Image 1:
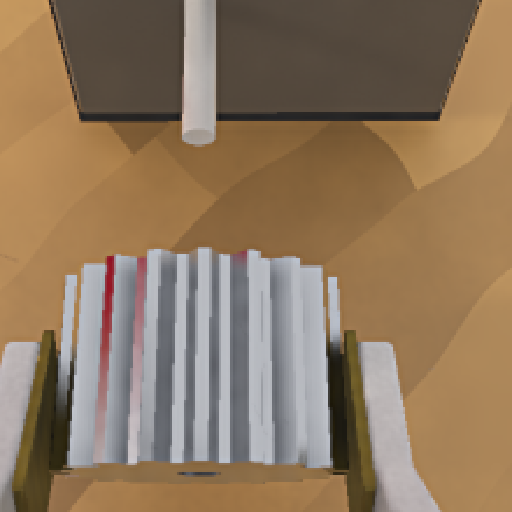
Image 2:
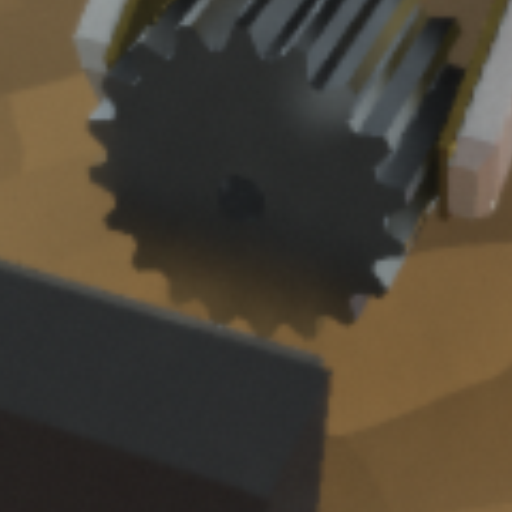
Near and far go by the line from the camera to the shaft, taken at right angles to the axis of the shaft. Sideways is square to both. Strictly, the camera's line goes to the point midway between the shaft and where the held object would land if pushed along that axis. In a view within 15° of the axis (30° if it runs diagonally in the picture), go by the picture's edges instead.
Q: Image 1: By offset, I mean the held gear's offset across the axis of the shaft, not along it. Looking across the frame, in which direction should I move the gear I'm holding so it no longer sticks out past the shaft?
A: To the left.
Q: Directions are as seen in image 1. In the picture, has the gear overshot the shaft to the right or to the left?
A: It has overshot to the right.
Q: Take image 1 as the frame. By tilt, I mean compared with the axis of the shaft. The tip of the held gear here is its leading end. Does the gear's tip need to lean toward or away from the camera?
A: It needs to lean away from the camera.
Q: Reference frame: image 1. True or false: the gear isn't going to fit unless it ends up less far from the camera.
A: True
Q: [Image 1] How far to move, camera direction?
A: 1 mm toward the camera.
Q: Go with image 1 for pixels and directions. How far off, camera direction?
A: 1 mm too far from the camera.
